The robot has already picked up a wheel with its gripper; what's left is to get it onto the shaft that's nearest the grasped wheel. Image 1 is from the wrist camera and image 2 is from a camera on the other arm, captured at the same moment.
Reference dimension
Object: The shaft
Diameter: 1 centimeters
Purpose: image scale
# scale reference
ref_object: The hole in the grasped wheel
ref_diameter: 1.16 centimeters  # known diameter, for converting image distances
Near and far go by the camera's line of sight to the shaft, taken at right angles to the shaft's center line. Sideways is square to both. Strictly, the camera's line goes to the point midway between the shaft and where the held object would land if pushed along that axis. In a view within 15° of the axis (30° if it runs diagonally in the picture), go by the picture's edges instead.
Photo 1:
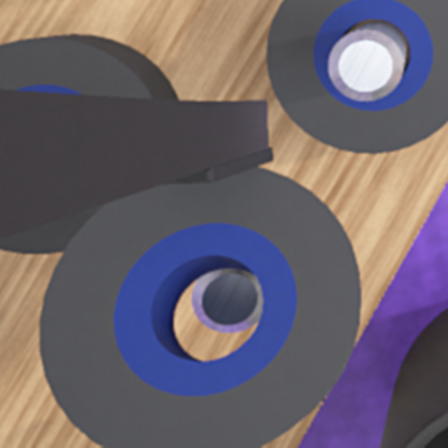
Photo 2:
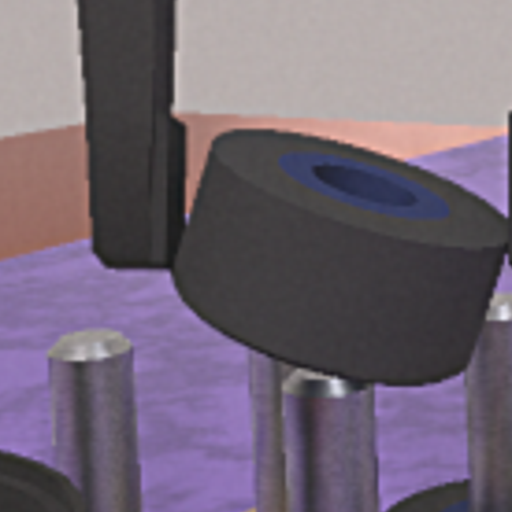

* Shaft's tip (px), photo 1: (229, 299)
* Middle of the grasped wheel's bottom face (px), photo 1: (224, 315)
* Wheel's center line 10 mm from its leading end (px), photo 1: (214, 310)
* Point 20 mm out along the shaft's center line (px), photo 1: (198, 351)
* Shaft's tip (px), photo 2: (327, 370)
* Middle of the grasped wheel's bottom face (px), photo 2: (321, 319)
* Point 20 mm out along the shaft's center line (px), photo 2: (318, 188)
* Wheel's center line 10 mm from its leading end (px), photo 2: (348, 234)
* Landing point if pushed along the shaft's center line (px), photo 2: (323, 371)
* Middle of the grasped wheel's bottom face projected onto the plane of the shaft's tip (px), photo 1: (232, 301)
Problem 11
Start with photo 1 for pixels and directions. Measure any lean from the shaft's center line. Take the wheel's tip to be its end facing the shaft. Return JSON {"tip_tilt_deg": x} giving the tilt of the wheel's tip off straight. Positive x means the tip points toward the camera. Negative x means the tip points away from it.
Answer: {"tip_tilt_deg": -19}
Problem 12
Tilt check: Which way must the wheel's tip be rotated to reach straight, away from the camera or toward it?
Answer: The tip must be rotated 19° toward the camera.
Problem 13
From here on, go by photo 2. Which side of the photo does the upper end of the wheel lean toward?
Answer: The right.
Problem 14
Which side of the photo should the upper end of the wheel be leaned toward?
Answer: The left.
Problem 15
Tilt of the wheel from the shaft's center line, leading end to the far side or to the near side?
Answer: Far side
